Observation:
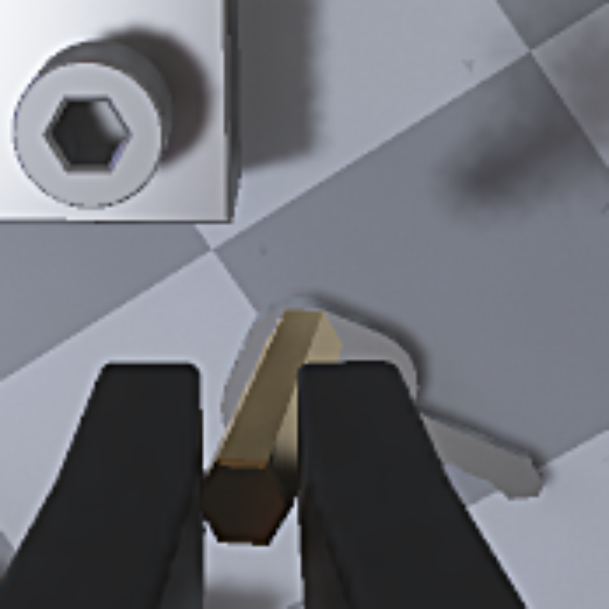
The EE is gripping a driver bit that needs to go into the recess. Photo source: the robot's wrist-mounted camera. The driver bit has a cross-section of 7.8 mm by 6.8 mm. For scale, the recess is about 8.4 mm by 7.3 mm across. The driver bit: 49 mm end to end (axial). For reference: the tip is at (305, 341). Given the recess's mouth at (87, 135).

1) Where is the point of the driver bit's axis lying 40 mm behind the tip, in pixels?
(257, 465)

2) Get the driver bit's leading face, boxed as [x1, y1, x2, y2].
[274, 313, 335, 369]

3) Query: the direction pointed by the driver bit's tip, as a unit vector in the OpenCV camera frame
[0.23, -0.10, 0.97]

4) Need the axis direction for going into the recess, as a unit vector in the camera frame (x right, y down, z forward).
[0.15, -0.22, 0.96]

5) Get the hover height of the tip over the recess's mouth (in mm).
9.6 mm

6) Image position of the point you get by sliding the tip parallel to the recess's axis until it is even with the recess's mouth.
(306, 308)

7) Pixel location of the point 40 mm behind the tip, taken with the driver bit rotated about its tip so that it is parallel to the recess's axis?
(297, 522)

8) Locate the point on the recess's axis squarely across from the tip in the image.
(74, 158)

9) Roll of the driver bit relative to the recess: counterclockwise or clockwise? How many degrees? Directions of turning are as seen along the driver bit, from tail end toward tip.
0 degrees

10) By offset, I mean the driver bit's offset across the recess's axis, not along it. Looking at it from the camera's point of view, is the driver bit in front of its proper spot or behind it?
behind

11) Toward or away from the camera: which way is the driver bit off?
Away from the camera

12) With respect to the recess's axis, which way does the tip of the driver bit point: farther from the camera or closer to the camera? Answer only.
Farther
